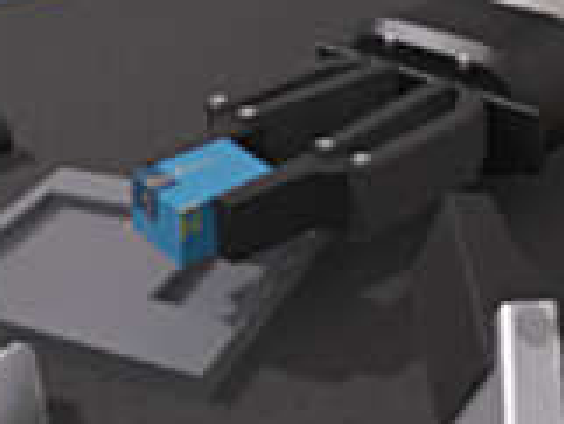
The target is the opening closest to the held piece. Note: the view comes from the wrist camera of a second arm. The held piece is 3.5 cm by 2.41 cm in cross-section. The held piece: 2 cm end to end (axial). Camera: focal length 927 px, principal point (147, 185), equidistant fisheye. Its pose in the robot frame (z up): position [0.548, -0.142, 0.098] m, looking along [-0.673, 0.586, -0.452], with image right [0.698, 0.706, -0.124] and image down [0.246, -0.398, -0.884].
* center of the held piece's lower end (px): (202, 228)
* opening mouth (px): (215, 274)
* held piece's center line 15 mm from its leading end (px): (203, 186)
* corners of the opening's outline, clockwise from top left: (206, 239), (275, 252), (225, 314), (152, 297)
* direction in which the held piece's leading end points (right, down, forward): [0.01, 0.84, 0.55]
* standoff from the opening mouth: 19.4 mm
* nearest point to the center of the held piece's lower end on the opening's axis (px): (210, 221)
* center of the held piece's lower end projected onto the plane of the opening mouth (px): (208, 281)

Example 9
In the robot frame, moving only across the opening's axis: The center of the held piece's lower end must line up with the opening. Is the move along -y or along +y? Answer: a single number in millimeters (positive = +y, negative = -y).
4.3

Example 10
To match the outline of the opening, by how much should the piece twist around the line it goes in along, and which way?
Anticlockwise, 25°.

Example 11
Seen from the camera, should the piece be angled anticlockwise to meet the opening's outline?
Yes

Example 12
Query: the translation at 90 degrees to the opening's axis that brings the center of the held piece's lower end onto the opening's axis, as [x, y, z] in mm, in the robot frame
[-0.9, 4.3, 0.0]

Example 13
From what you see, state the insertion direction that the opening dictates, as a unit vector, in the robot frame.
[0.00, 0.00, -1.00]

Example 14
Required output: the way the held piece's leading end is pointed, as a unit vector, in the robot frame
[-0.15, 0.00, -0.99]

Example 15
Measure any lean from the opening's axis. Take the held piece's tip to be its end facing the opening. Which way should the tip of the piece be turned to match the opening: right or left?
Right

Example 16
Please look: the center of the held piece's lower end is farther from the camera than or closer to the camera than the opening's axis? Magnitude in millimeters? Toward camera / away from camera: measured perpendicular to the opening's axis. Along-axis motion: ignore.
3.6 mm closer
